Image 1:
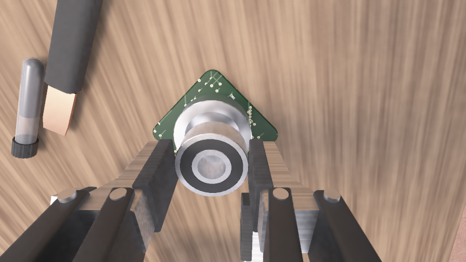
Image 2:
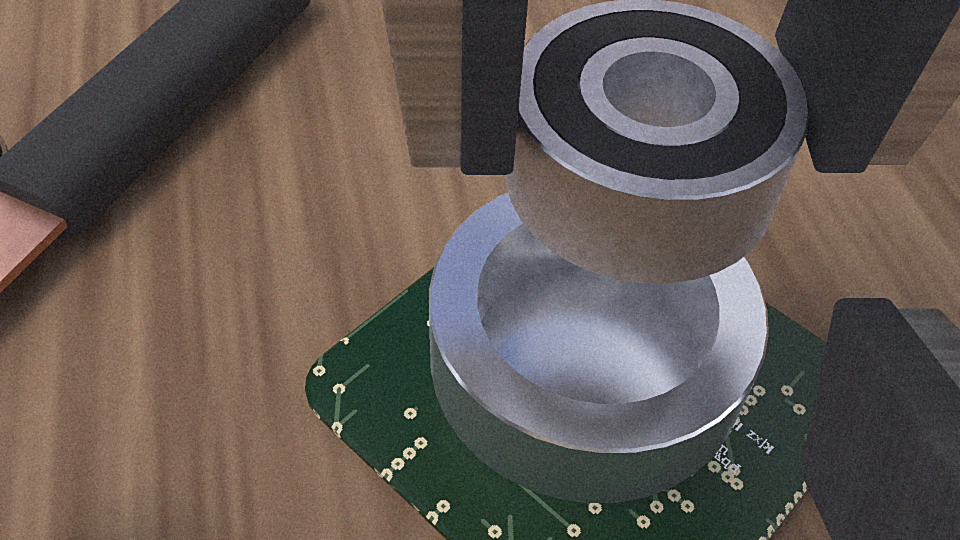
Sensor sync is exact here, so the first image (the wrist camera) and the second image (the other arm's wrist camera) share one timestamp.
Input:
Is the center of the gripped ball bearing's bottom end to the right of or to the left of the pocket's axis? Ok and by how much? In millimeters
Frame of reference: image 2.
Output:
1.9 mm right
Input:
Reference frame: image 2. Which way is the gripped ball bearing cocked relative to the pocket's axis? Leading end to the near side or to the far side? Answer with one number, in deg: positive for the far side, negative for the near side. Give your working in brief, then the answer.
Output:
Leading end at (639, 176)
10 mm back along its center line: (652, 118)
If it were straight, that would be at (652, 118)
The difference has a component of 0.2 px to the near side
At about 5.69 px/mm, that's 0.2 / 5.69 = 0.0 mm
Its tail end leans asin(0.0 / 10) = 0° that way
Answer: 0
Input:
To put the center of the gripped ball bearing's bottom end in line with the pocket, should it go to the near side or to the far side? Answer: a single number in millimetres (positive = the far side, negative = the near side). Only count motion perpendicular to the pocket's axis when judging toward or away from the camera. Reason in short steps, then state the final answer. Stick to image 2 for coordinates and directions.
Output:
Image 2: leading end at (639, 176), pocket at (597, 297)
Image 1: leading end at (214, 151), pocket at (212, 138)
Let g be the gap along the axis, d the offset away from image 2's camera, and s the offset to the right in image 2
s ≈ 1.9 mm
In image 2 it looks 16.1 mm out along the axis: 0.6 g + 0.8 d - 0.01 s = 16.1
In image 1 it looks 6.6 mm out along the axis: 0.44 g - 0.9 d + 0.06 s = 6.6
Solving: g = 22.1 mm, d = 3.6 mm
Answer: -3.6
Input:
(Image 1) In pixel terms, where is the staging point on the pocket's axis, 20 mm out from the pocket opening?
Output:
(209, 154)
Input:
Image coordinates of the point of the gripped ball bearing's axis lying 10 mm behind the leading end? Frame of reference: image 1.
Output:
(212, 162)
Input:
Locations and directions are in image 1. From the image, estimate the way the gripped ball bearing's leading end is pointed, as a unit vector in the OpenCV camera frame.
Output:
[0.00, -0.40, 0.92]
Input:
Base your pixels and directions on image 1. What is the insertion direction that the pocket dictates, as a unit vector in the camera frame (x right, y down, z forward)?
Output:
[0.00, -0.40, 0.92]
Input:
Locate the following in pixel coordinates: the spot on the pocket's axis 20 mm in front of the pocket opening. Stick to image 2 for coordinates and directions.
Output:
(617, 204)
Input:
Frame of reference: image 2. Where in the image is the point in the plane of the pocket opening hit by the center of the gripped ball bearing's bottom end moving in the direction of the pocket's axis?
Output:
(615, 281)
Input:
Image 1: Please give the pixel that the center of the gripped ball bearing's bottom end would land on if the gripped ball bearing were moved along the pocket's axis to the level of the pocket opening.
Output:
(217, 134)
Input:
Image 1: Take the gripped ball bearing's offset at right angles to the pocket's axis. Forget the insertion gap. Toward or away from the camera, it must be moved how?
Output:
Away from the camera
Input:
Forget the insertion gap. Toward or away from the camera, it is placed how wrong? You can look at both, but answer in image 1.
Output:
Too much toward the camera
